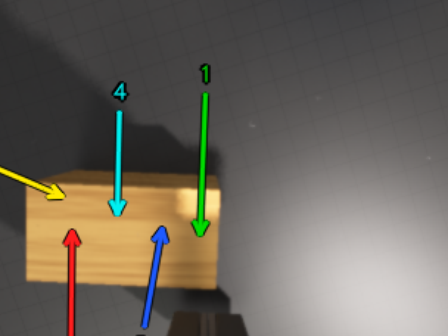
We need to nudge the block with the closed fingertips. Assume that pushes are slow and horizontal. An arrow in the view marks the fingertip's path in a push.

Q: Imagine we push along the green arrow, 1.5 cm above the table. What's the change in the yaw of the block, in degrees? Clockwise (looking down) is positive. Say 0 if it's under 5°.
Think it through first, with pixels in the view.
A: The push goes from (205, 94) to (200, 233).
In the view, it goes mostly down.
The center of mass is at (134, 220).
The push's line passes right of the center of mass.
Pushing down, right of the center of mass, turns it clockwise.
Answer: 36
